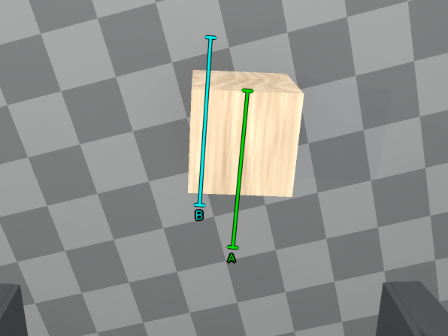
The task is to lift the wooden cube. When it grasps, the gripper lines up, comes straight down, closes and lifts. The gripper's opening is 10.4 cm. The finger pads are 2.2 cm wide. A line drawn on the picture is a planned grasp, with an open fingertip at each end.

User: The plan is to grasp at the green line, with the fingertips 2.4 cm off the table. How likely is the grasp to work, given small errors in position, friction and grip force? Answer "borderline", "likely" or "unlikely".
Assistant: unlikely
